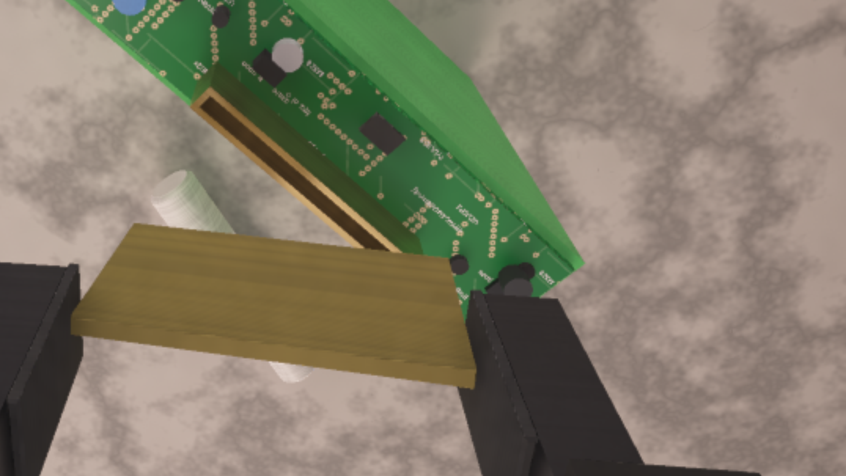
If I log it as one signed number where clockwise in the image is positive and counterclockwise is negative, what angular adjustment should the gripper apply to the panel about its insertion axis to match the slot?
41°
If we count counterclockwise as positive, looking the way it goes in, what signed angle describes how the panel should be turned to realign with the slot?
-41°
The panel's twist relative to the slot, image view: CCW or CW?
CCW
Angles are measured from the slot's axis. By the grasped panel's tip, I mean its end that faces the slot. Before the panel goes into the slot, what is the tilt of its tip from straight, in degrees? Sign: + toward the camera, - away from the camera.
-8°
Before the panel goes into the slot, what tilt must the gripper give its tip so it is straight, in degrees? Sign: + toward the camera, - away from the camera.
+8°
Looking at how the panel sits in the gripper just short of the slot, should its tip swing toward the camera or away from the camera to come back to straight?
Its tip should swing 8° toward the camera.
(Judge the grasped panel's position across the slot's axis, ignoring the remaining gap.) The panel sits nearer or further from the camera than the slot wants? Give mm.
Further, 3.4 mm.
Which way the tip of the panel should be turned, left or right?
It should be turned to the left.
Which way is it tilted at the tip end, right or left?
right
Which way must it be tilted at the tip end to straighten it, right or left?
left
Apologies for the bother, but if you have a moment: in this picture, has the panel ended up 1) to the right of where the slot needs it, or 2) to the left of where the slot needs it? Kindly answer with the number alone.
2
